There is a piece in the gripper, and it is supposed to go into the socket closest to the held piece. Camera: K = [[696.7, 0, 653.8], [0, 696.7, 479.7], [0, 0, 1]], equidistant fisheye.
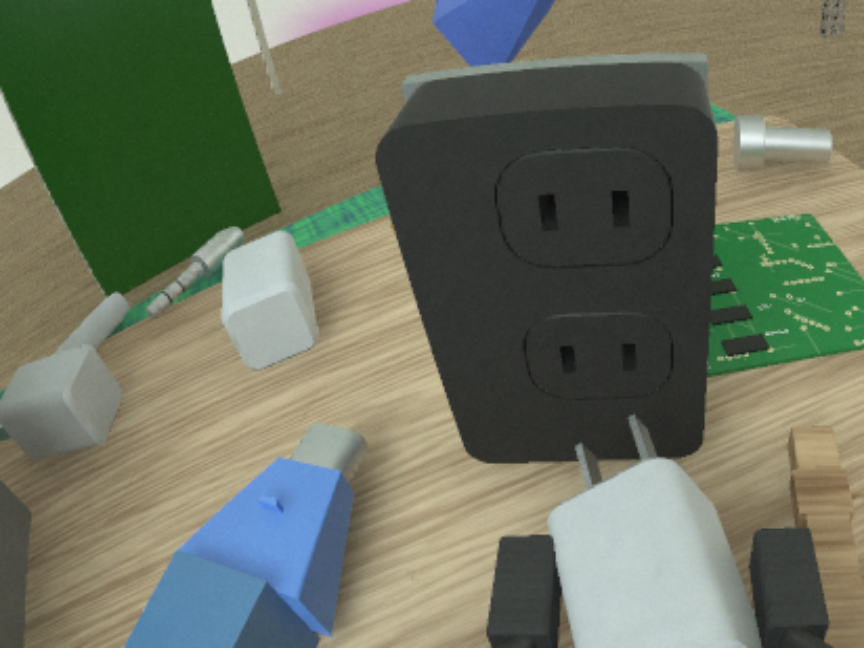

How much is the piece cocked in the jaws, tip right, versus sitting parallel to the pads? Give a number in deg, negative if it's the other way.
-13
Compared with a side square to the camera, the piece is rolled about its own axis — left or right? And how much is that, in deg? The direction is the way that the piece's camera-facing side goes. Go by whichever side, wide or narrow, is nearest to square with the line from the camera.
Left, 19°
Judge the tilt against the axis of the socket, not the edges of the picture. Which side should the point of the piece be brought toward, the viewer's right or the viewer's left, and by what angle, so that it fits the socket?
The viewer's right, 13°
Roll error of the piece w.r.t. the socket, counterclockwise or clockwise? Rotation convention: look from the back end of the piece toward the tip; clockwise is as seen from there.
Counterclockwise
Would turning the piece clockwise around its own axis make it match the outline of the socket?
Yes
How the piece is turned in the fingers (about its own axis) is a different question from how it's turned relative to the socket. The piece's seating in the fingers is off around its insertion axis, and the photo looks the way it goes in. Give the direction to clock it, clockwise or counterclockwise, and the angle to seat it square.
clockwise, 25°
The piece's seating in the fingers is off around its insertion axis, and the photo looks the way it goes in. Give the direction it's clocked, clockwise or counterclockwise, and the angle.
counterclockwise, 25°
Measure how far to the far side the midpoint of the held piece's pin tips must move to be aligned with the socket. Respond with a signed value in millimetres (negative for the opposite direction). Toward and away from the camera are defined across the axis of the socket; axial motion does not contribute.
-10.5
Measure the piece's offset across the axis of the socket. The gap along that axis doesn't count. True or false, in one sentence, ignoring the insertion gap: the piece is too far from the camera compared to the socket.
True, it is too far from the camera.
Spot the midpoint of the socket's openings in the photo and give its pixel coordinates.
[598, 358]
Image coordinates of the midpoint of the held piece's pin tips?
[611, 436]
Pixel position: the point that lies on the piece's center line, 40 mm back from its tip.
[661, 605]
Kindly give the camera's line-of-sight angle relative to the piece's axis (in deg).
51°
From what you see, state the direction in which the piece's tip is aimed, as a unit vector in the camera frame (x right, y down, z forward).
[-0.26, -0.78, 0.57]
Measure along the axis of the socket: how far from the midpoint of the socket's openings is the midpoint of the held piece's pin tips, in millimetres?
12.3 mm
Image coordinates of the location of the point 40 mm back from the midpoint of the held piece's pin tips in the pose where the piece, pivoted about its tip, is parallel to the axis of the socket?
[608, 611]
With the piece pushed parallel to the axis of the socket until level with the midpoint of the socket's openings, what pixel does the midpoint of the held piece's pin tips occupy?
[612, 393]
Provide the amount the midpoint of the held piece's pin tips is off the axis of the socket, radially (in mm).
11.0 mm
